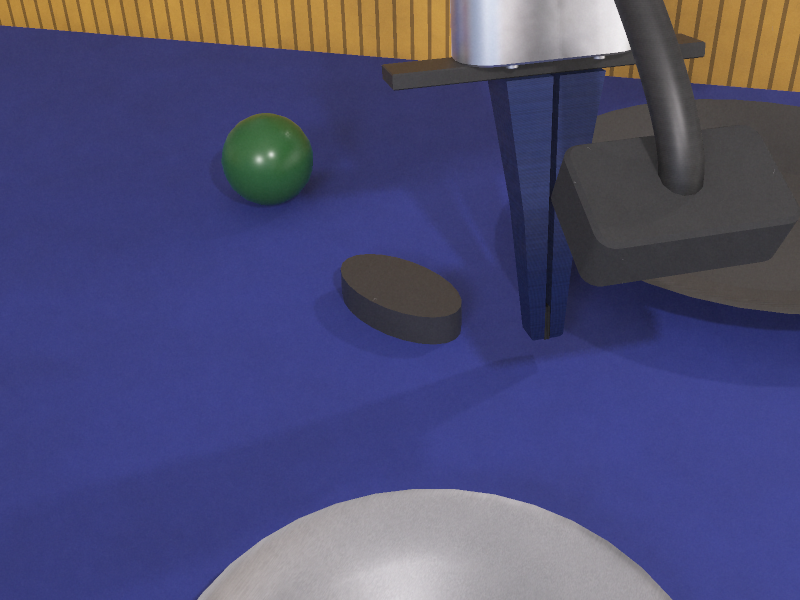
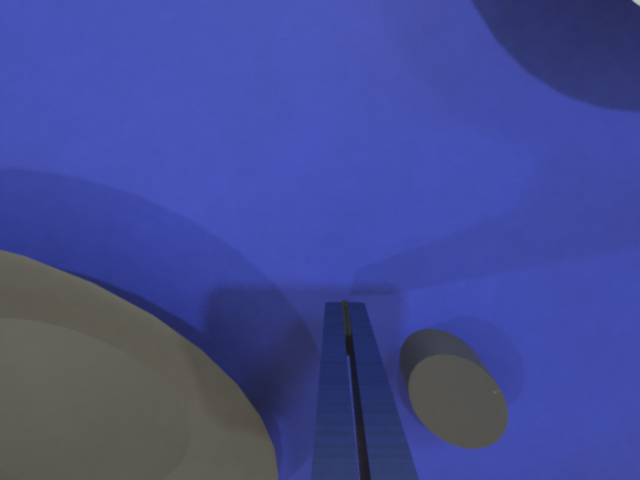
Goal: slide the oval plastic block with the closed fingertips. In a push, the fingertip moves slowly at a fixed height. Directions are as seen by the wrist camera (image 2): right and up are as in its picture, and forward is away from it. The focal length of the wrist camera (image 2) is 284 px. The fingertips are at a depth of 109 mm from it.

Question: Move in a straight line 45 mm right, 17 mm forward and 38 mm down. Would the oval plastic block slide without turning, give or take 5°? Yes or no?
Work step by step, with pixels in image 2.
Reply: The push goes from (343, 310) to (441, 386).
In image 2, it goes mostly right.
The center of mass is at (452, 391). Projected to the push's height, it's at (455, 397).
The push's line passes through the center of mass.
Pushing right, through the center of mass, slides it with almost no turn.
Answer: Yes
